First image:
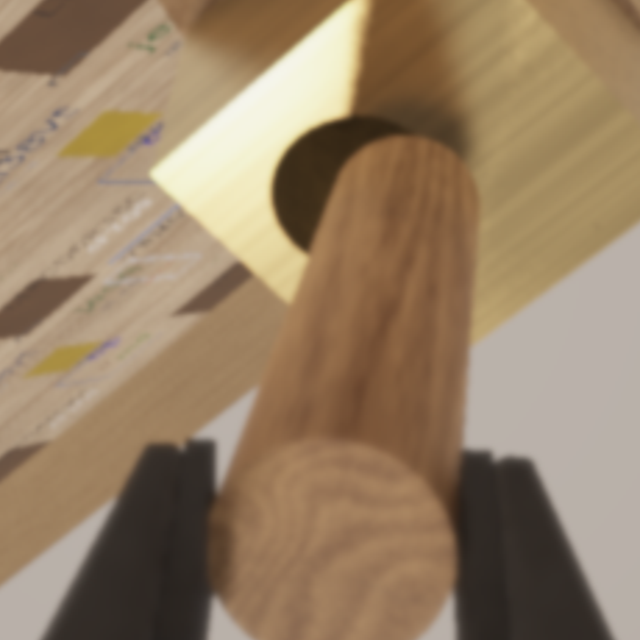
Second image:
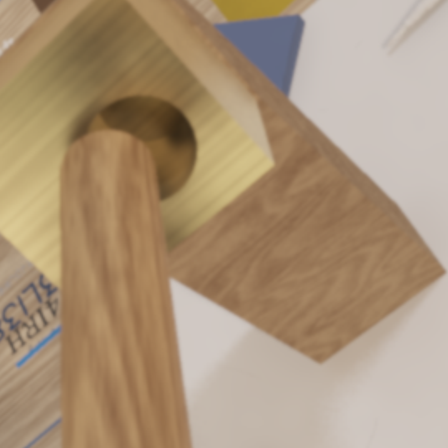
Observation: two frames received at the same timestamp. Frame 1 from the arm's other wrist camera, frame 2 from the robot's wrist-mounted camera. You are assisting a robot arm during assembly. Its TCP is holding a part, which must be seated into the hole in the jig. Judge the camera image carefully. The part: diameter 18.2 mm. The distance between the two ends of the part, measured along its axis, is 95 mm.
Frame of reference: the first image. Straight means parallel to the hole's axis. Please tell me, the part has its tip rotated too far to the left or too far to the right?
Too far to the right.

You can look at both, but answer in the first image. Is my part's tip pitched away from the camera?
Yes.

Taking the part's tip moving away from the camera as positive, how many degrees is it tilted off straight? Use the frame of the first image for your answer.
12.4°

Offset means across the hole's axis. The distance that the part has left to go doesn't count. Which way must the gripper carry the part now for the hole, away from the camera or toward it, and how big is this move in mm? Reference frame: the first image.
Away from the camera, 1.8 mm.

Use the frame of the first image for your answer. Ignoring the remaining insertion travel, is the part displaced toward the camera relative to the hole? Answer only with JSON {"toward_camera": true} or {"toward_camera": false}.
{"toward_camera": true}

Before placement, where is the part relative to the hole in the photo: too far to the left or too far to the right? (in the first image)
It's too far to the right.

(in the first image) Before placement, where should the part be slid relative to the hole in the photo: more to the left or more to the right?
It should be slid more to the left.
